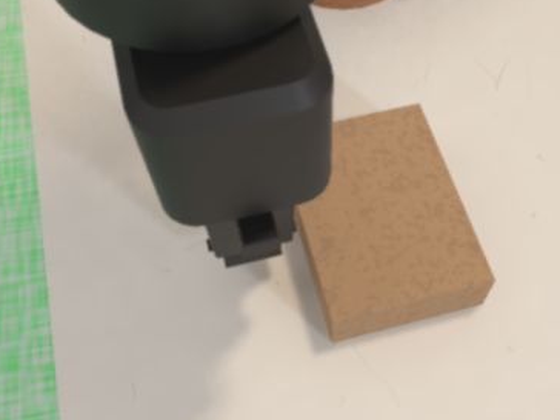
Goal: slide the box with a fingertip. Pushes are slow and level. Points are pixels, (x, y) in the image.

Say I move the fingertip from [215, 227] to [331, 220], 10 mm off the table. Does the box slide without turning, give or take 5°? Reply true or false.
true
